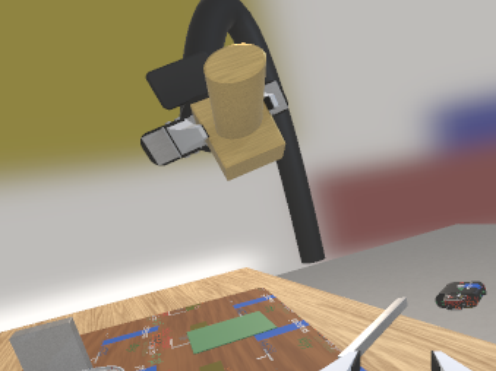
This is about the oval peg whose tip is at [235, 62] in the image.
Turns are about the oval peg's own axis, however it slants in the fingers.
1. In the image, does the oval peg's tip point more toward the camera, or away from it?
Toward
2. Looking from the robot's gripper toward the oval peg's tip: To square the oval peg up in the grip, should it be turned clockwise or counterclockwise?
Clockwise
